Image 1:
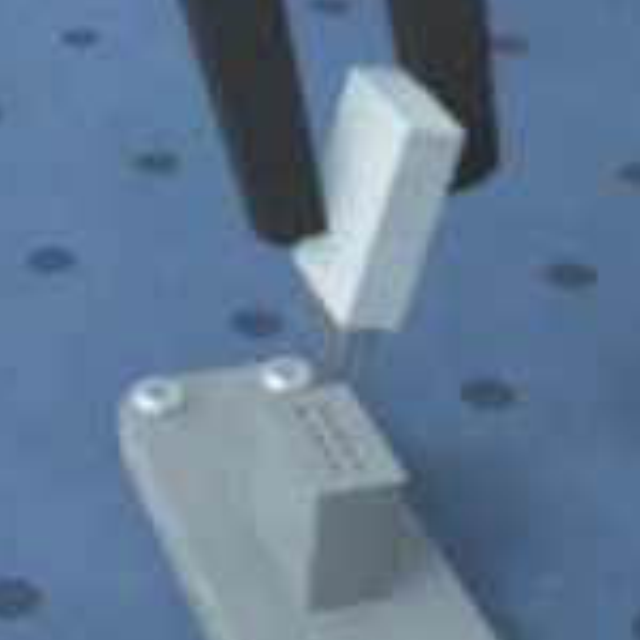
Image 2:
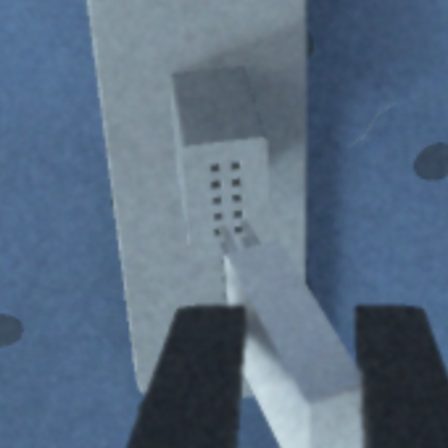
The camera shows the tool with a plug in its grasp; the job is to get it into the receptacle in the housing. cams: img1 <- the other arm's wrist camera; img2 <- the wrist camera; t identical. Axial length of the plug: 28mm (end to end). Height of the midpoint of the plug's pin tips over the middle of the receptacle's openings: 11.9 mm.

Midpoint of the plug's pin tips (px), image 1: [329, 344]
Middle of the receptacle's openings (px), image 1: [330, 437]
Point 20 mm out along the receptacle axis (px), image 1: [346, 281]
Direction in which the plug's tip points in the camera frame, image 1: [-0.15, 0.83, 0.54]
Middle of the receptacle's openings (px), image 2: [227, 200]
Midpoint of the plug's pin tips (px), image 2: [234, 259]
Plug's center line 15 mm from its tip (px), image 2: [283, 347]
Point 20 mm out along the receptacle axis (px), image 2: [253, 312]
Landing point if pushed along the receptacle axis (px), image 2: [220, 195]
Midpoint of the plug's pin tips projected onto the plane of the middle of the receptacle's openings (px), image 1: [320, 434]

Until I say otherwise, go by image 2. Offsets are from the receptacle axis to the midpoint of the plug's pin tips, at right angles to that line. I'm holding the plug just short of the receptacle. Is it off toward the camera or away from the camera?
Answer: It's off toward the camera.

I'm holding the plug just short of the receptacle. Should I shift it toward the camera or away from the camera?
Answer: I should shift it away from the camera.

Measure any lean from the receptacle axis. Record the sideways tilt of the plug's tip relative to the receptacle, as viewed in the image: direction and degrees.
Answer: Left, 12°

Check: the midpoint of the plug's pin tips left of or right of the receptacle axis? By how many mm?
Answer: 1 mm left

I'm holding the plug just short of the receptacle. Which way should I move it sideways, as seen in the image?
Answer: Right.
